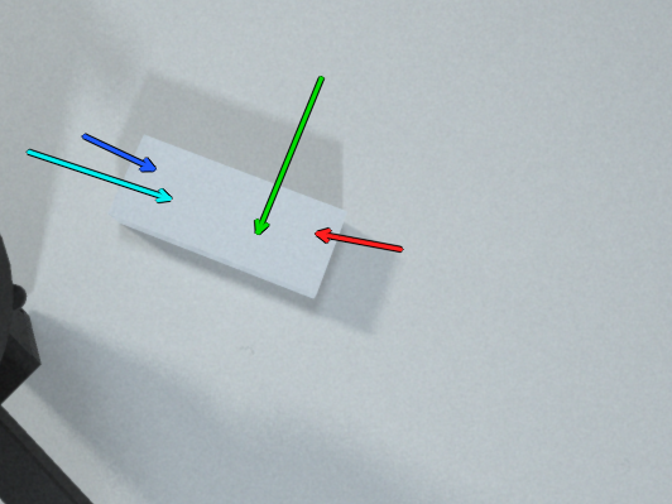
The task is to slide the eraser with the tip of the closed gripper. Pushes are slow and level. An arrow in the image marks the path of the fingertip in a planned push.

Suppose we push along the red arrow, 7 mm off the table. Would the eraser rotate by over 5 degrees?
No
